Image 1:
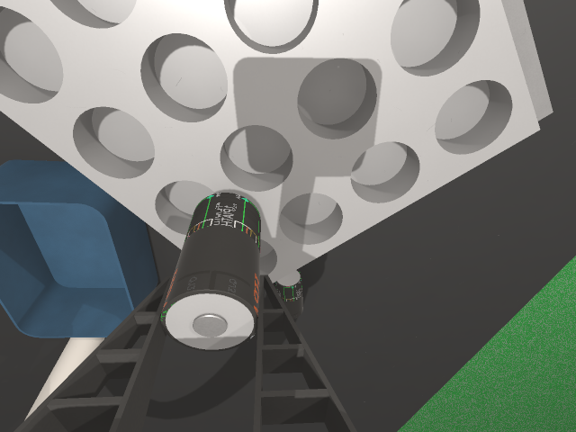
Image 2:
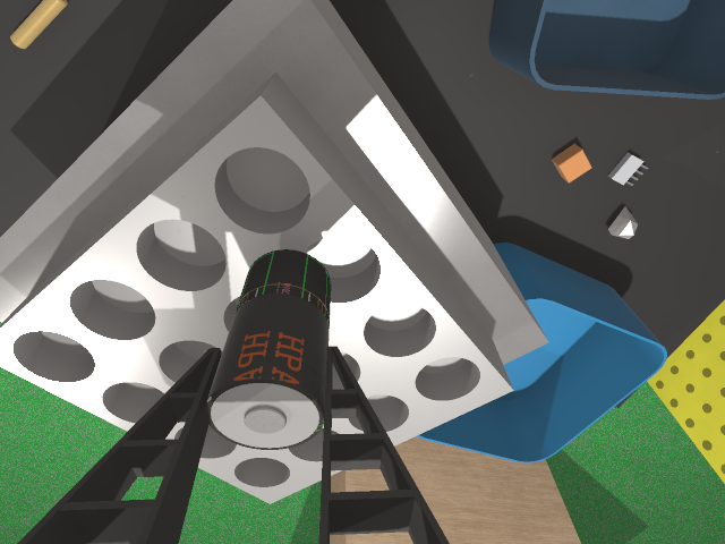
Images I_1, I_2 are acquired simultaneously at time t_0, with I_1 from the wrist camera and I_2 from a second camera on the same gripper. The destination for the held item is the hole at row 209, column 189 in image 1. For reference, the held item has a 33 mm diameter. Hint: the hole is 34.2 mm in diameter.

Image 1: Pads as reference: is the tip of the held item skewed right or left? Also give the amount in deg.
1° left

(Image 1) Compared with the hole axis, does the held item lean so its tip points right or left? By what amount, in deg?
0°
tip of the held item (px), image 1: (227, 220)
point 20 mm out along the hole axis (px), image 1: (181, 234)
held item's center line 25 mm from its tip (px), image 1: (221, 254)
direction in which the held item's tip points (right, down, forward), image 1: [-0.06, -0.56, 0.82]
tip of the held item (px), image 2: (289, 283)
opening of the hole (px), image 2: (340, 271)
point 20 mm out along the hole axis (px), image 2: (340, 301)
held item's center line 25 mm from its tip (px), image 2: (281, 327)
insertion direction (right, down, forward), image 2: [-0.05, -0.58, 0.82]
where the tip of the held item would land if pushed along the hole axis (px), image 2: (291, 270)
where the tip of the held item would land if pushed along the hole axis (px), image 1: (229, 210)
